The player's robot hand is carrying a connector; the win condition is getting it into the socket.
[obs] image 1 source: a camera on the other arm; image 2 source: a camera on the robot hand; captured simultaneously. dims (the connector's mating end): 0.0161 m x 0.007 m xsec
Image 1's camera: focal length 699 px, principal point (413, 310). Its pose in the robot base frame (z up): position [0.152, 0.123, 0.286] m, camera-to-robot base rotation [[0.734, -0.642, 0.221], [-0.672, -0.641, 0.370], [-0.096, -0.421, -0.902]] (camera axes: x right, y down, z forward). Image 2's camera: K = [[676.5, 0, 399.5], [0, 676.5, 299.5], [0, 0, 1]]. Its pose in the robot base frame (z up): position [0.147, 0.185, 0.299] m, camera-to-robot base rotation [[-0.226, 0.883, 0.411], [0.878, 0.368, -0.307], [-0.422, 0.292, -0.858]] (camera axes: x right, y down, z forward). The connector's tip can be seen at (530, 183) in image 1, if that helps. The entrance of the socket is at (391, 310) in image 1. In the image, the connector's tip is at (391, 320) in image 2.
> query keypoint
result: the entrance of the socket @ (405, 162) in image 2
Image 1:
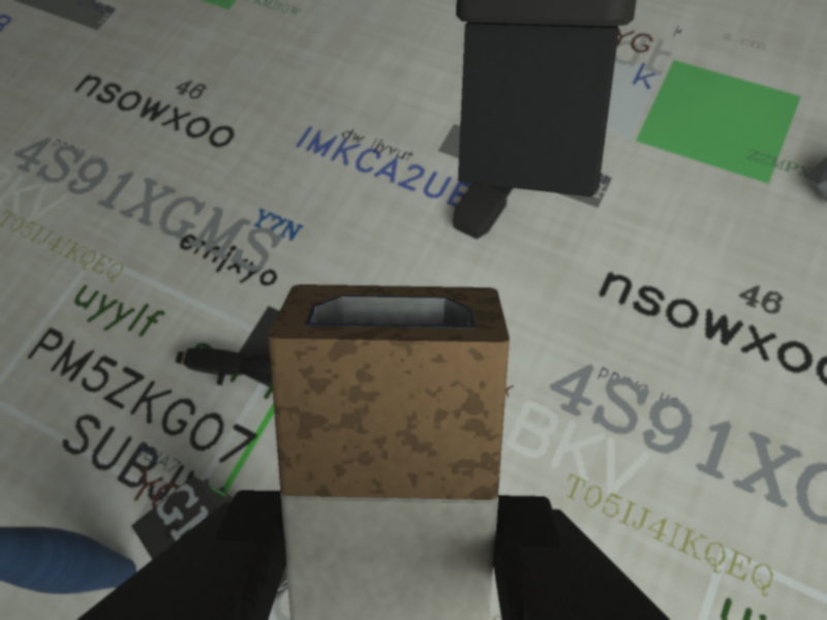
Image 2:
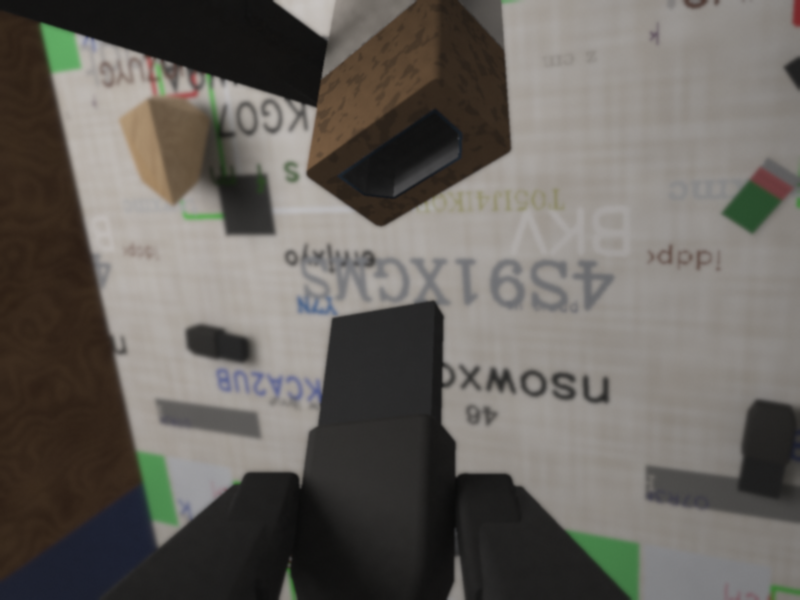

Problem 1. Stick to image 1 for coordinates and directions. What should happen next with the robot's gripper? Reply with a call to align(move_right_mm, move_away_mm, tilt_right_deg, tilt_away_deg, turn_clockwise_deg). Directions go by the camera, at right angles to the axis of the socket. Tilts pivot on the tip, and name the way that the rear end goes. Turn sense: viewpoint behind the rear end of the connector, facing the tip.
align(-15.1, -15.7, -1, 0, -22)
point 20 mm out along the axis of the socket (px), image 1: (391, 119)
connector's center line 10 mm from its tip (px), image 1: (537, 97)
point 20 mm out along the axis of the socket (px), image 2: (398, 288)
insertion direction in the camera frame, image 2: [0.04, -0.83, 0.56]
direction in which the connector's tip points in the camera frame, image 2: [0.06, -0.83, 0.56]
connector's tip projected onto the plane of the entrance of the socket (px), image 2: (394, 262)
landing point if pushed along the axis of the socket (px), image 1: (523, 267)
